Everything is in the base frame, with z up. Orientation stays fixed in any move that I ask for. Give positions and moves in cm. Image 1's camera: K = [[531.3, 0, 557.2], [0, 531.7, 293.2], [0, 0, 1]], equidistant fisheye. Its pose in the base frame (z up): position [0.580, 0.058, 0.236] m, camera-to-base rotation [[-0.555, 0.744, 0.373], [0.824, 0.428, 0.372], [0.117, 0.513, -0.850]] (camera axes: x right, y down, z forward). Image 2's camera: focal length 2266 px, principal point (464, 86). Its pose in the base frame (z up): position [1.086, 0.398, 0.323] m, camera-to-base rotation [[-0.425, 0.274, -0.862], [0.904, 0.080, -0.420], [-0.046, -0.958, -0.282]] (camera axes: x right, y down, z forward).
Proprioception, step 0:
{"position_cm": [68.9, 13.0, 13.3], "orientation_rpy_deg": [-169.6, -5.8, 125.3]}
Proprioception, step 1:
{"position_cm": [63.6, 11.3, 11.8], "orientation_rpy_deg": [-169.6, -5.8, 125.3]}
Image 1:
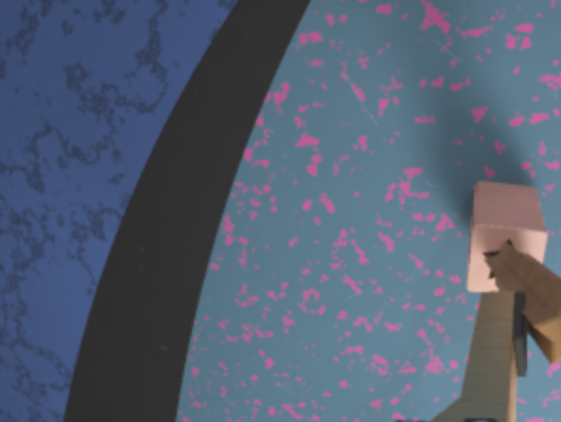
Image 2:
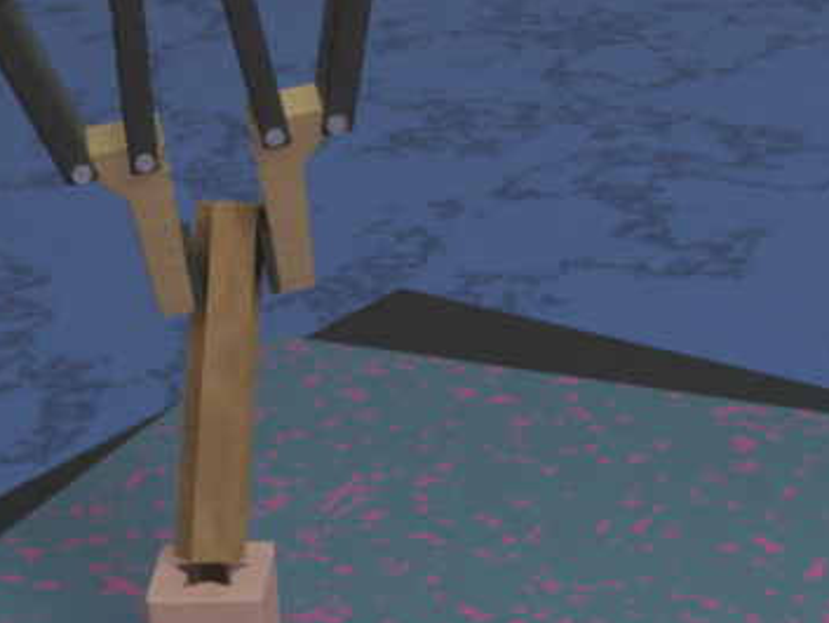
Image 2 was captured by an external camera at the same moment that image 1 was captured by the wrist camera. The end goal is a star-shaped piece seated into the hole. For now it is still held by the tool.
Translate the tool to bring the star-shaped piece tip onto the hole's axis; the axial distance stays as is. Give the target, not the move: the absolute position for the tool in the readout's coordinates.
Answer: [63.7, 11.3, 11.8]
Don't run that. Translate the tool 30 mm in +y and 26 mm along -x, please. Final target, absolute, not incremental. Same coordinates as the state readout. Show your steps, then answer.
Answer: Now at [63.6, 11.3, 11.8]
Move by [-2.6, 3.0, 0.0]
x: 63.6 - 2.6 = 61.0
y: 11.3 + 3.0 = 14.3
z: 11.8 + 0.0 = 11.8
Answer: [61.0, 14.3, 11.8]
